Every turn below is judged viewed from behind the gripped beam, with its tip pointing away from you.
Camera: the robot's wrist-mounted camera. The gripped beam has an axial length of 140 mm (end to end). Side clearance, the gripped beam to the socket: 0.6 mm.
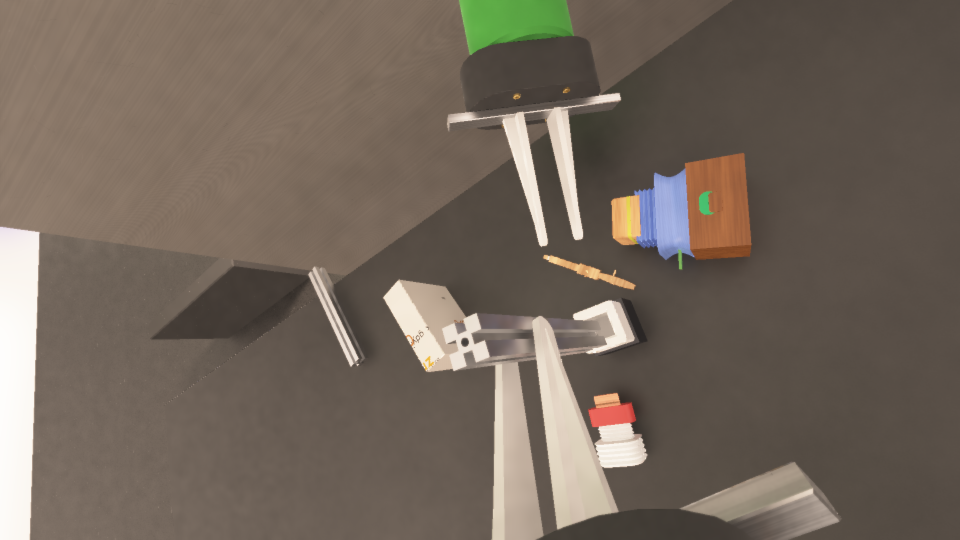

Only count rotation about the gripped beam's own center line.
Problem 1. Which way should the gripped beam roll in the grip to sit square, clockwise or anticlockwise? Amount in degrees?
12 degrees anticlockwise
